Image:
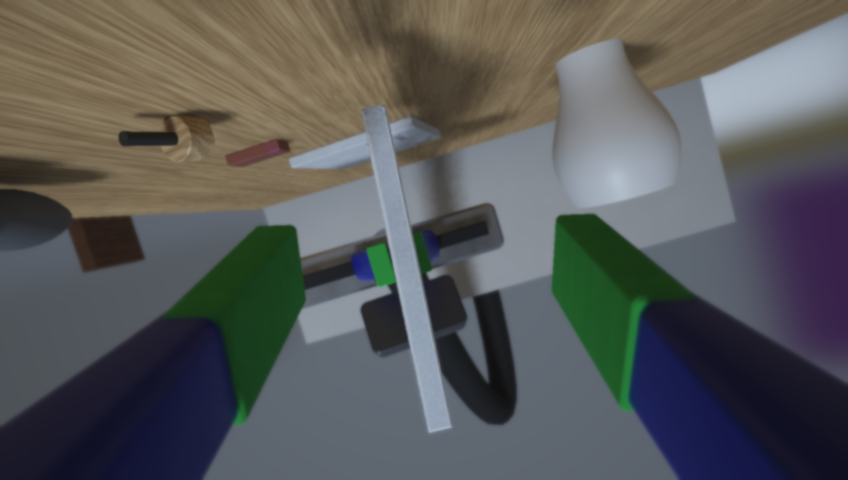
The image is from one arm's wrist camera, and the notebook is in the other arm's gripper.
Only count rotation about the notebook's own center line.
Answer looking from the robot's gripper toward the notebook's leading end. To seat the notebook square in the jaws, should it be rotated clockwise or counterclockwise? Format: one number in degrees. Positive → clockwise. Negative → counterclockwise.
5
